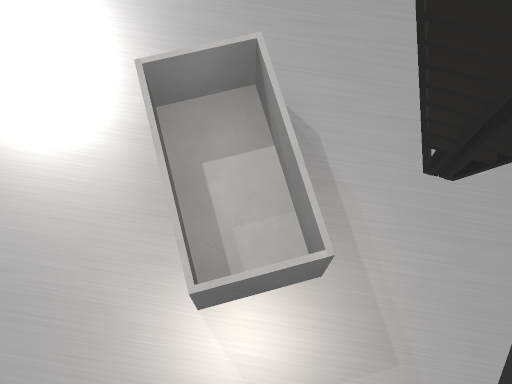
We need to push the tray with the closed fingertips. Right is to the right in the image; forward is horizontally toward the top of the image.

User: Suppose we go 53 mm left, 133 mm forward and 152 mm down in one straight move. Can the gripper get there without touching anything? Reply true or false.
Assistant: false
